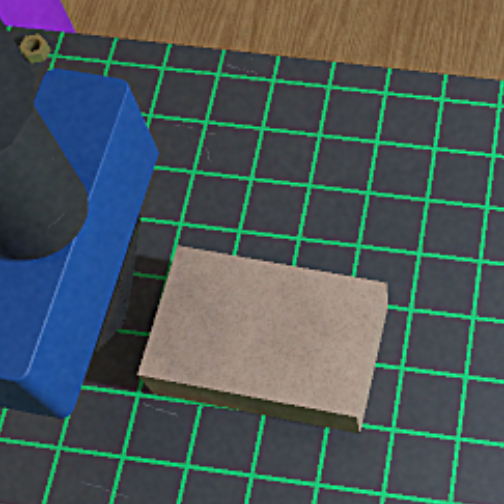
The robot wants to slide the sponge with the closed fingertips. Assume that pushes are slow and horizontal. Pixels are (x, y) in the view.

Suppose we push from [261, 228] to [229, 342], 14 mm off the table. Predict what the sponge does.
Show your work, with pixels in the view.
In the view, it goes mostly down.
The center of mass is at [268, 339].
The push's line passes left of the center of mass.
Pushing down, left of the center of mass, turns it counterclockwise.
Answer: It slides, and turns counterclockwise by about 25° (seen from above).
